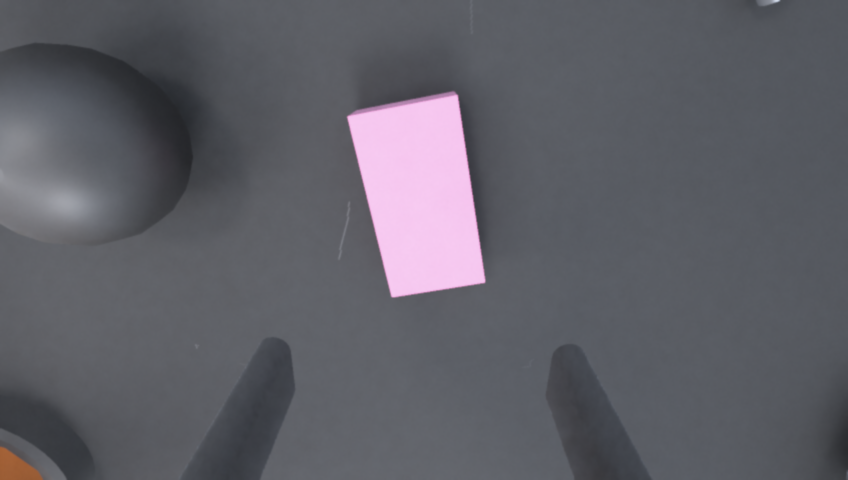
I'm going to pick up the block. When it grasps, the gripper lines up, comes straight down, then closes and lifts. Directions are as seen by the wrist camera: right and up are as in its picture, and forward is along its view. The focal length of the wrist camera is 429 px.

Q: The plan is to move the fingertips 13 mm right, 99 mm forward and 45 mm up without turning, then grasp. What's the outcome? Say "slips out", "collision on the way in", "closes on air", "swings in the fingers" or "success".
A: collision on the way in
